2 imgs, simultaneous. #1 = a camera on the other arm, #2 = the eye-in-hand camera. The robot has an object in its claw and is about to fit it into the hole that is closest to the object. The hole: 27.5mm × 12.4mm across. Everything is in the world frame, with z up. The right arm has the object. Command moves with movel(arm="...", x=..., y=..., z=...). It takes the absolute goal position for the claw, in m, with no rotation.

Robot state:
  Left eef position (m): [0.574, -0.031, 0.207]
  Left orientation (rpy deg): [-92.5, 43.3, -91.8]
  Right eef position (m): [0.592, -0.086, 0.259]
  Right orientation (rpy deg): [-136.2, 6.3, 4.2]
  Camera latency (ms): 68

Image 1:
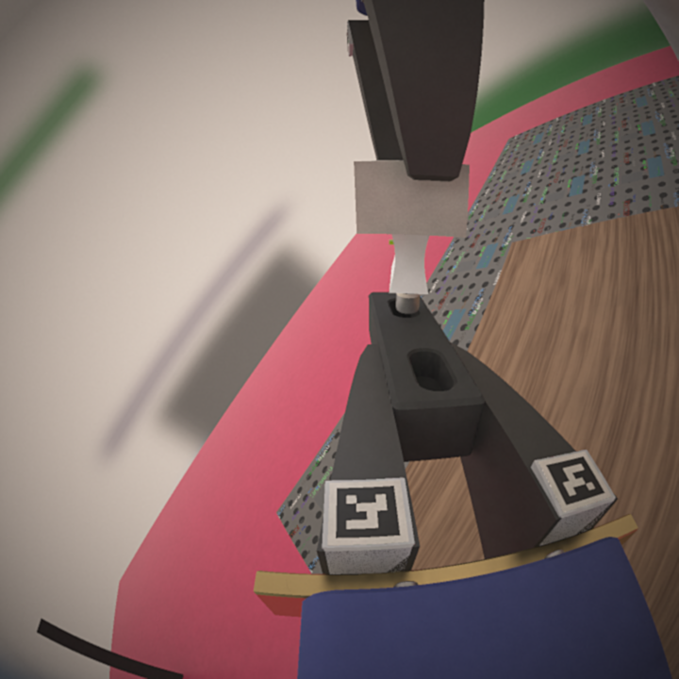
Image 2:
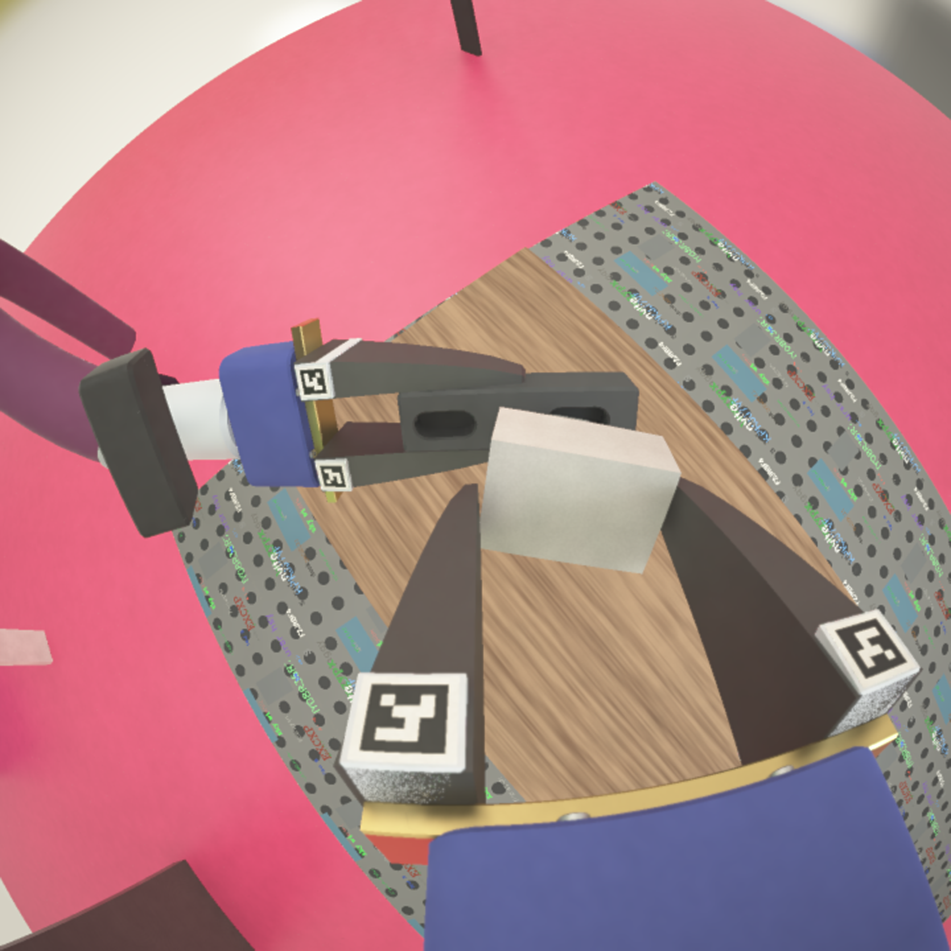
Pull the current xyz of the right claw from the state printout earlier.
[0.592, -0.086, 0.259]
